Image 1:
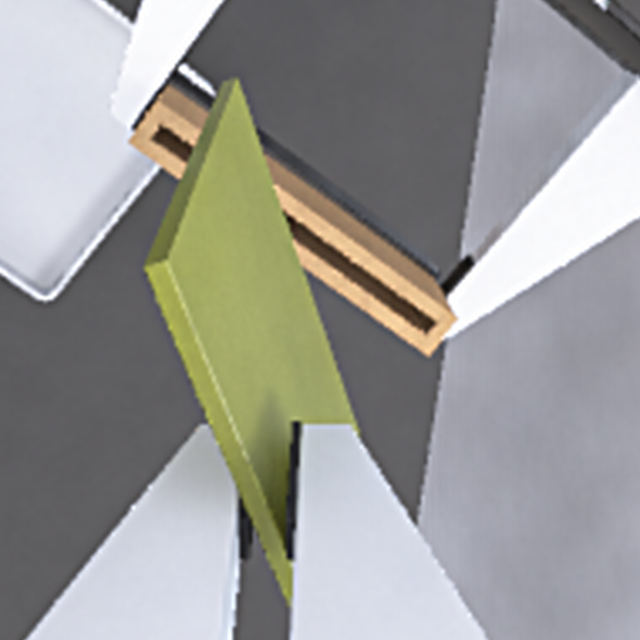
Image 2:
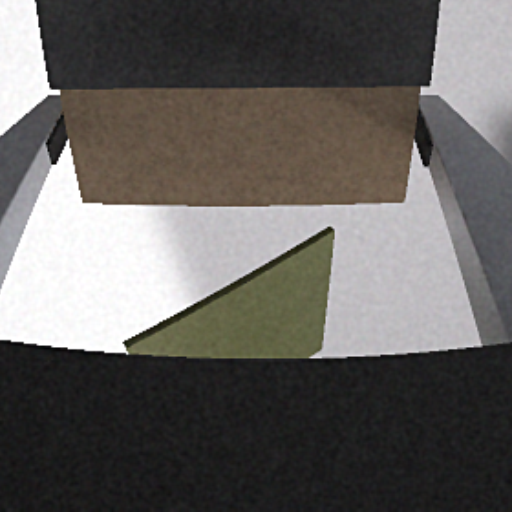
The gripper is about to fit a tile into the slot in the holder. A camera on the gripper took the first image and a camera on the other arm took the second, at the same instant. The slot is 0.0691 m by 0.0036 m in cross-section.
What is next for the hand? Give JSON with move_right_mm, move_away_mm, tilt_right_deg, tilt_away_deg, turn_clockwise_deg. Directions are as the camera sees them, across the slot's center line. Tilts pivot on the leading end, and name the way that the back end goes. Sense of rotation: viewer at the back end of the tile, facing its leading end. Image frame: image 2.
{"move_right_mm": 2.9, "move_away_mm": -0.2, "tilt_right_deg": -1, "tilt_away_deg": -9, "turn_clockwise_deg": -35}
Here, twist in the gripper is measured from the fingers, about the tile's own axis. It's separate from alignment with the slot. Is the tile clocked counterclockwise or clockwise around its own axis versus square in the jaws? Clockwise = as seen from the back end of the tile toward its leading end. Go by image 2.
counterclockwise
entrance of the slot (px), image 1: (298, 232)
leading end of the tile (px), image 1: (295, 267)
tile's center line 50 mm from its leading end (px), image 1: (281, 425)
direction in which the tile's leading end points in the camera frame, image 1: [-0.02, -0.50, 0.86]
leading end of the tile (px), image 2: (235, 284)
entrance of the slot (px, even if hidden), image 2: (242, 193)
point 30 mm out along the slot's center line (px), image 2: (246, 281)
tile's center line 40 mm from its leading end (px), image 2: (243, 353)
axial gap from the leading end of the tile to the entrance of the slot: 31.0 mm
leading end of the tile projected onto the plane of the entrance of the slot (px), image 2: (229, 193)
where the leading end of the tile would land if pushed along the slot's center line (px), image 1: (286, 224)
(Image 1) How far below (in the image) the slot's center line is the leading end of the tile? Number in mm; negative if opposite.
-1.8
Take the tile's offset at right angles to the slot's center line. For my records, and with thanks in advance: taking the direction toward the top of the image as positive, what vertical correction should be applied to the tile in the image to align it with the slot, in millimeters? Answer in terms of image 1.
-1.8 mm
